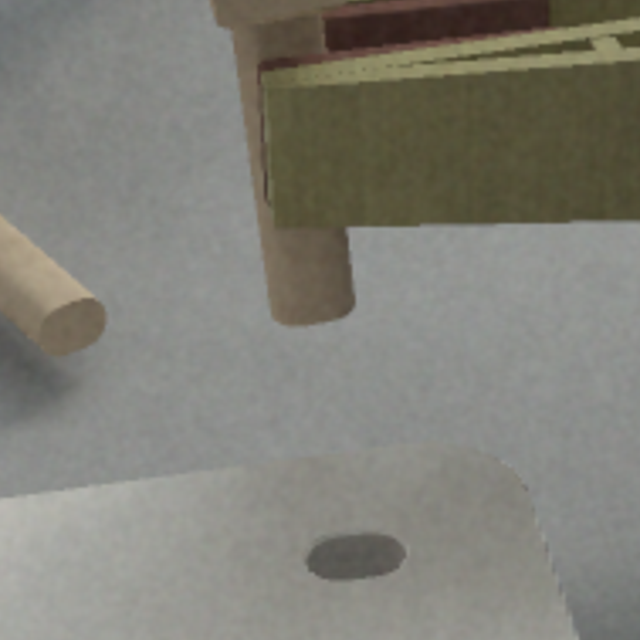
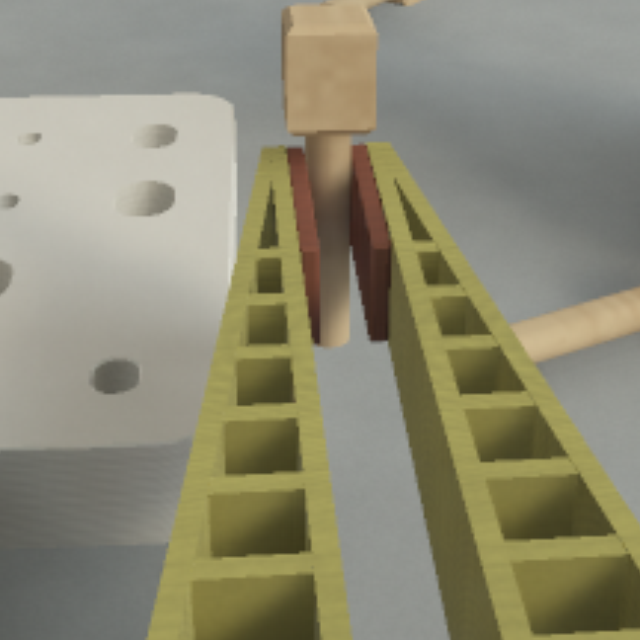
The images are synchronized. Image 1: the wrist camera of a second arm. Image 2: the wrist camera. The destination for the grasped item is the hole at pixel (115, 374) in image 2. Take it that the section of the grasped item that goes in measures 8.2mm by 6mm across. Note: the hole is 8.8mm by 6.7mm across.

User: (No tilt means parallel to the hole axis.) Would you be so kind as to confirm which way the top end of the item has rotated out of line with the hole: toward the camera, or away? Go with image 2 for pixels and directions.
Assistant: Away

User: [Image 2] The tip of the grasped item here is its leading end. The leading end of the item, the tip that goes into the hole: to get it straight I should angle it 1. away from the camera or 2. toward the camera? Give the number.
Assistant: 1

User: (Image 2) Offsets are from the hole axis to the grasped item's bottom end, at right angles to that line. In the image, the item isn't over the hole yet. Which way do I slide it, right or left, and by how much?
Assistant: Left, 30.5 mm

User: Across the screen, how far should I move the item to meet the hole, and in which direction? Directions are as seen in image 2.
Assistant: 30.5 mm to the left
